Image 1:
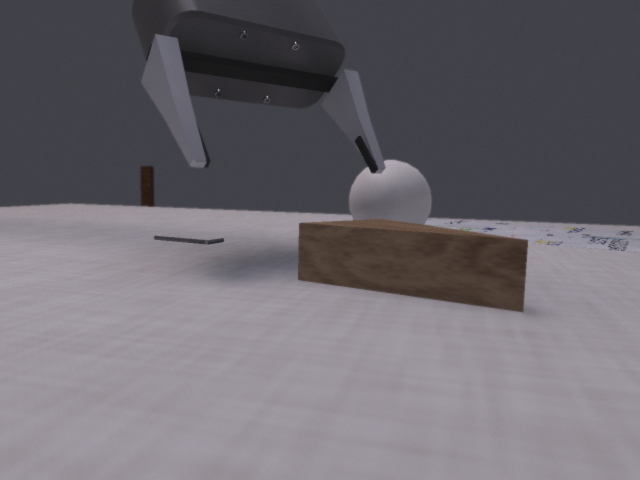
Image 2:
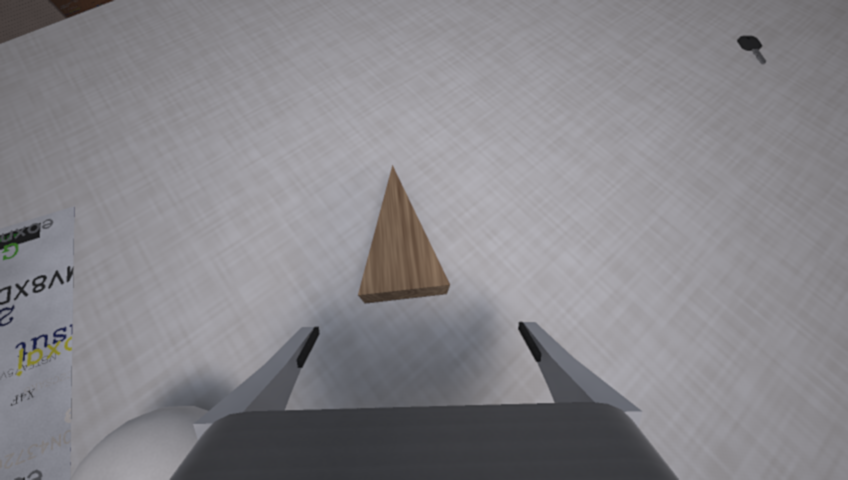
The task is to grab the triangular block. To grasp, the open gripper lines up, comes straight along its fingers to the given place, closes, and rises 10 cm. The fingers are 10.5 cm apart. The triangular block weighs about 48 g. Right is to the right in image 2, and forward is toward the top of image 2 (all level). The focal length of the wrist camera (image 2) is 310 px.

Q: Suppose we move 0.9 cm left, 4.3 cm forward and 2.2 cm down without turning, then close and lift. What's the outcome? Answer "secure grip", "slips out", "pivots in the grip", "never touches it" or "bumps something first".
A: never touches it
